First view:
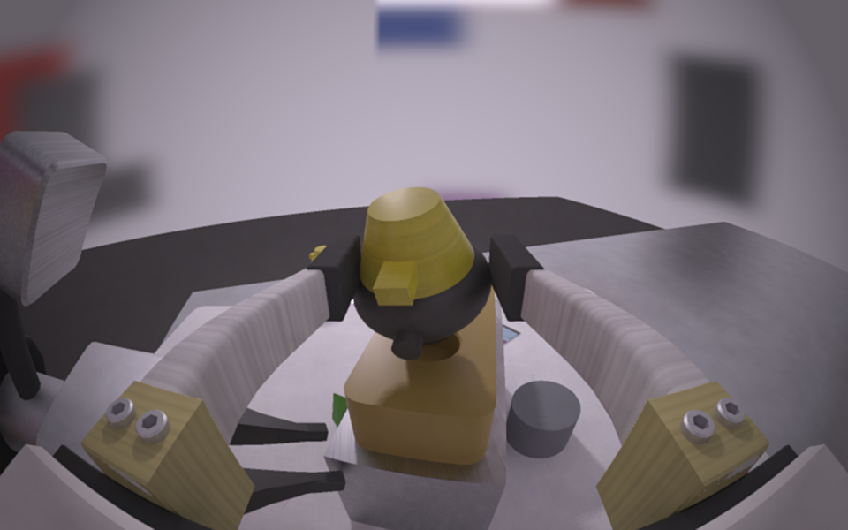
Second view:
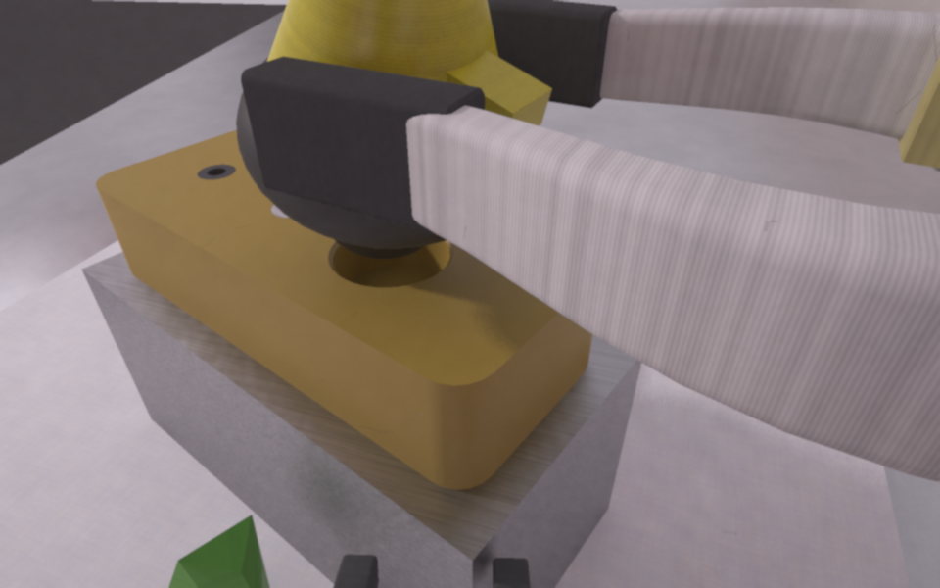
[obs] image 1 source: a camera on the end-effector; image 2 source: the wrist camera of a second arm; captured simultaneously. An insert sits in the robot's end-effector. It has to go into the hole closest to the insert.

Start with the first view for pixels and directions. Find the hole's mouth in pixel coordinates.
x=429, y=341
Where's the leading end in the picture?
x=430, y=322
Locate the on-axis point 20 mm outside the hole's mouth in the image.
x=430, y=304
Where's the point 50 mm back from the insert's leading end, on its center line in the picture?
x=409, y=229
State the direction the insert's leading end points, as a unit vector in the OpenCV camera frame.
[0.16, 0.79, 0.59]
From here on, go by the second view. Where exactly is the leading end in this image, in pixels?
x=381, y=216
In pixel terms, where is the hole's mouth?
x=391, y=251
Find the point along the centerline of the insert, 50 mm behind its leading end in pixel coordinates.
x=393, y=9
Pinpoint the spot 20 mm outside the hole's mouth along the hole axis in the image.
x=384, y=176
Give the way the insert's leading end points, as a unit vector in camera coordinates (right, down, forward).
[-0.16, 0.61, 0.77]
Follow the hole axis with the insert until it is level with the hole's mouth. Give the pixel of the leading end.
x=384, y=249
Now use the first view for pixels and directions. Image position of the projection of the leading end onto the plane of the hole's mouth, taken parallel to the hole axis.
x=429, y=338
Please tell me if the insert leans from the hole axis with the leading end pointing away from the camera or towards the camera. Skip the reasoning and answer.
Away
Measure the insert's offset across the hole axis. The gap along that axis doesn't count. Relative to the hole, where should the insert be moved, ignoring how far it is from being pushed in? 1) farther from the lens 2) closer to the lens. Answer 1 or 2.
2
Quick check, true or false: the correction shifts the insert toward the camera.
True
